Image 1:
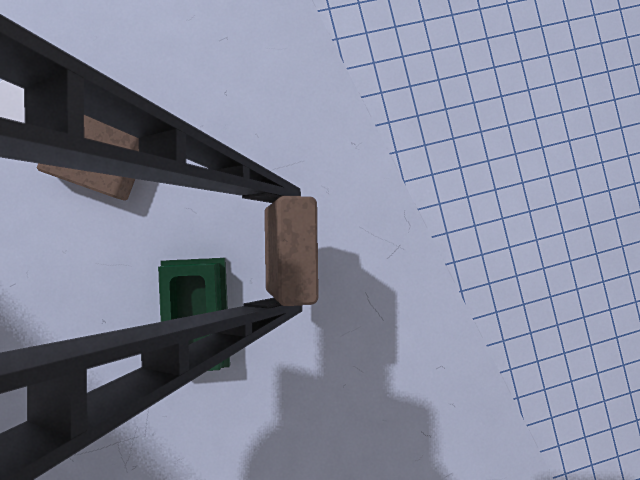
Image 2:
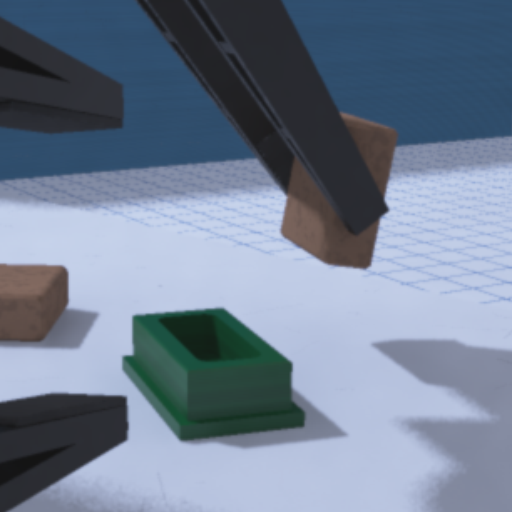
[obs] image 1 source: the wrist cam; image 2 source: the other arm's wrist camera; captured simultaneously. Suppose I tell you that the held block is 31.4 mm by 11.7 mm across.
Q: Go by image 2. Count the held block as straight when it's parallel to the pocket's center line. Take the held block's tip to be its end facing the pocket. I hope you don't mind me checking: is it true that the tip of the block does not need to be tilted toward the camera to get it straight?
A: Yes
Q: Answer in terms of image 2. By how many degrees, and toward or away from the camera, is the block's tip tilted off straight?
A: 3 degrees, toward the camera.
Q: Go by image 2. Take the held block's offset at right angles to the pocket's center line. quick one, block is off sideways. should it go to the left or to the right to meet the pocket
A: to the left
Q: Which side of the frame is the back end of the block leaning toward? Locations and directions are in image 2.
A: Right
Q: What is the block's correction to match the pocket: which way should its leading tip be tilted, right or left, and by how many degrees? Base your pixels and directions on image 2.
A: Right, 10 degrees
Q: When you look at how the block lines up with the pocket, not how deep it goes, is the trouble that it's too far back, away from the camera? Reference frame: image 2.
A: Yes
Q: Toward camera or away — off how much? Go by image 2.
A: 36.1 mm away from the camera.
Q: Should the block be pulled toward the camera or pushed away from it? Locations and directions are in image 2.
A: pulled
